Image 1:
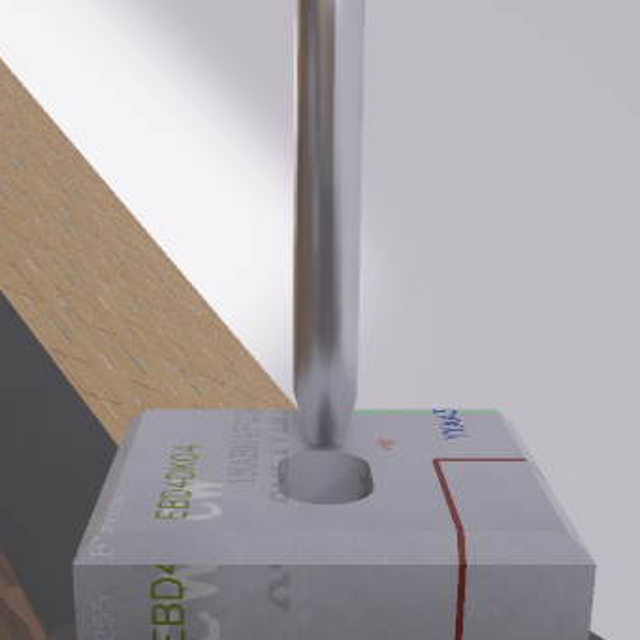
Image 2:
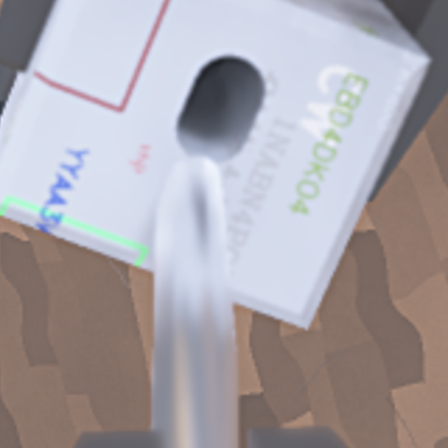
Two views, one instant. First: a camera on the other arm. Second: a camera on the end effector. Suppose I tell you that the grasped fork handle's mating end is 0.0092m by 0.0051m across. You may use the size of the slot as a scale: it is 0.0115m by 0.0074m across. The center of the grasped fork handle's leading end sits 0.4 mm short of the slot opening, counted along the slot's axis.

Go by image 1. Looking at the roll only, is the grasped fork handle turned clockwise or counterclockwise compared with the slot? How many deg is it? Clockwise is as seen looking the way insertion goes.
counterclockwise, 4 degrees
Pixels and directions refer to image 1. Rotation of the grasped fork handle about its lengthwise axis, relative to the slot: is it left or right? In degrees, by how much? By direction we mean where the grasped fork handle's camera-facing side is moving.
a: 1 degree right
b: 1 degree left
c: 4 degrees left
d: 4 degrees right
d
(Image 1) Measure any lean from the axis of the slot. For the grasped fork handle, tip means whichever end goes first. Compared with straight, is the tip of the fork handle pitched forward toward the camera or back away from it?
The tip is pitched forward toward the camera.
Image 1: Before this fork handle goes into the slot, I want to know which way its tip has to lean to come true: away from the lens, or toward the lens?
Away from the lens
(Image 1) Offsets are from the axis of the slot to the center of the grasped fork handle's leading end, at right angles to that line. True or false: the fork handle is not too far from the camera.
False
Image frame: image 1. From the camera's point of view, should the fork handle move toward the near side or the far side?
Toward the near side.
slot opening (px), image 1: [324, 476]
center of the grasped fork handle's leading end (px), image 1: [323, 436]
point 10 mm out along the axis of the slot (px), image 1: [326, 352]
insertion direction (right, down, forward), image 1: [0.00, 0.94, 0.33]
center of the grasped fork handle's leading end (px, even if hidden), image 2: [187, 184]
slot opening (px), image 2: [220, 110]
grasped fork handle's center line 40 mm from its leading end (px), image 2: [194, 374]
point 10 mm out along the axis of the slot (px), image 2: [228, 136]
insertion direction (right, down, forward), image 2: [-0.06, -0.27, 0.96]
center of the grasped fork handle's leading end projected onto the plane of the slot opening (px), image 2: [187, 183]
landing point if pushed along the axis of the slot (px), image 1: [323, 441]
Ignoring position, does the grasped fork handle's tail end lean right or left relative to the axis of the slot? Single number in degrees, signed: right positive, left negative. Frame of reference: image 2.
-3
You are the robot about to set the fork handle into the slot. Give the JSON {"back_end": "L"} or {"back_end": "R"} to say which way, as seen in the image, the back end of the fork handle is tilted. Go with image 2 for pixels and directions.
{"back_end": "L"}
